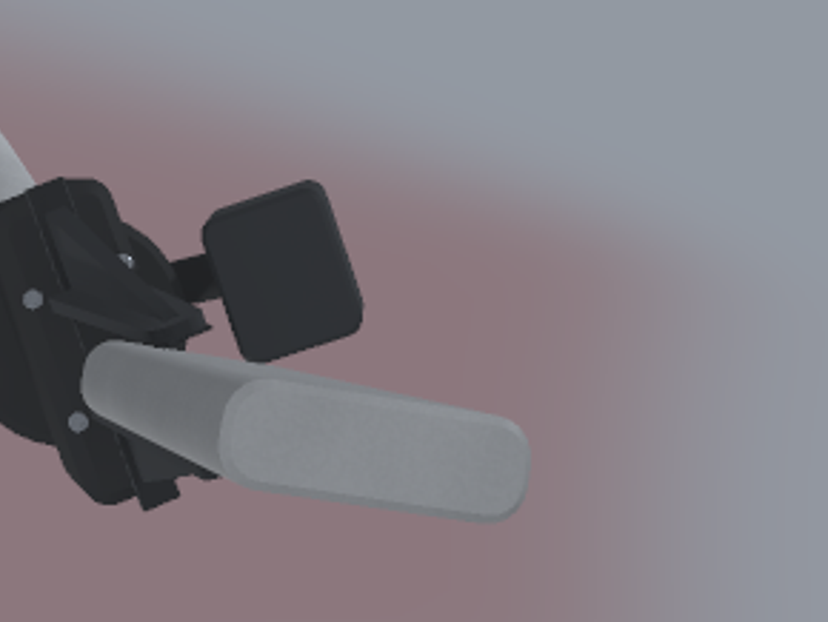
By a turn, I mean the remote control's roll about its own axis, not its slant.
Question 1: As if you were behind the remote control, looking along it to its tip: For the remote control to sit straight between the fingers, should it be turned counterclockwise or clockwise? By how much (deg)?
clockwise, 31°
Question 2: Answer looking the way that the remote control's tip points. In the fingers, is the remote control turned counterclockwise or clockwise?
counterclockwise
